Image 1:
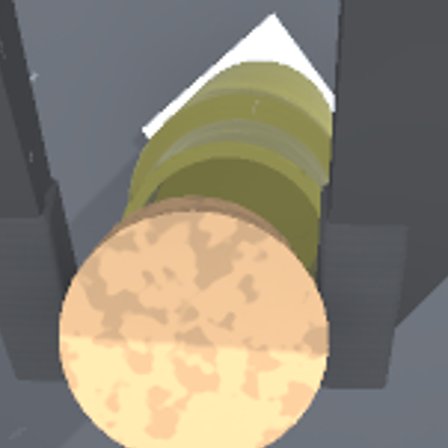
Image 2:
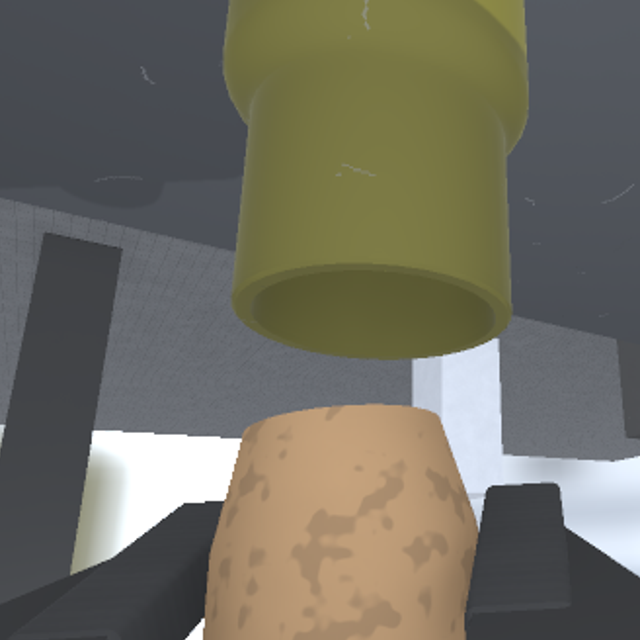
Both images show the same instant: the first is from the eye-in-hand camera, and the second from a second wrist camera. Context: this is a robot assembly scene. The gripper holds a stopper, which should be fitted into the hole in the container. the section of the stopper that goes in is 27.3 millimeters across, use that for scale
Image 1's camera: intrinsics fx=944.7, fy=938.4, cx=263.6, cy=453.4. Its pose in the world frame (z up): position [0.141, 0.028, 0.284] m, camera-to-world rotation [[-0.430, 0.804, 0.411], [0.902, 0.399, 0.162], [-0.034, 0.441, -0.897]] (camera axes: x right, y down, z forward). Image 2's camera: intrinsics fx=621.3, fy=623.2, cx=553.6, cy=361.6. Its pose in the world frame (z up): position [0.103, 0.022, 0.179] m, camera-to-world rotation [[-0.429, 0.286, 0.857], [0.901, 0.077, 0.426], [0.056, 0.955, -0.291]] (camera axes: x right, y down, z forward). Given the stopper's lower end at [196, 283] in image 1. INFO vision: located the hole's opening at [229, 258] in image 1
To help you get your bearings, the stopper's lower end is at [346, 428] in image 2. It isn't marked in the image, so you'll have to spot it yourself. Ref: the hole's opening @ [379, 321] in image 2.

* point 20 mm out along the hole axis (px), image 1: [218, 299]
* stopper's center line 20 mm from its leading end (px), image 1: [195, 333]
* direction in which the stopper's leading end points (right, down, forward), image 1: [-0.06, -0.44, 0.89]
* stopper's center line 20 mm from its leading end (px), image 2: [355, 614]
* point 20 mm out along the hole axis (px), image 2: [374, 488]
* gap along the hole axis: 13.1 mm
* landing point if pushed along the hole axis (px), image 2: [351, 322]
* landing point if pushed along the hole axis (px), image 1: [205, 258]
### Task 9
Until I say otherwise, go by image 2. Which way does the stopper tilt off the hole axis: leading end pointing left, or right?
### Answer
left
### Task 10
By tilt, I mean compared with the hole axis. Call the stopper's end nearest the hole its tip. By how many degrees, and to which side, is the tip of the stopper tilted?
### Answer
5° to the left
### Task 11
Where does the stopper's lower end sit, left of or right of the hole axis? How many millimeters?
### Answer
left, 3.3 mm
